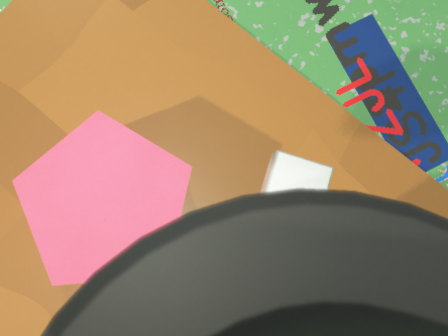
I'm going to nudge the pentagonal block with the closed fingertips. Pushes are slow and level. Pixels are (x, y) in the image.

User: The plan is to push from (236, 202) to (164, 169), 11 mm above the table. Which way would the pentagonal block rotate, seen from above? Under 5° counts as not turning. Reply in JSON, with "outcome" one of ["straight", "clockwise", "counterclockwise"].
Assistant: {"outcome": "counterclockwise"}
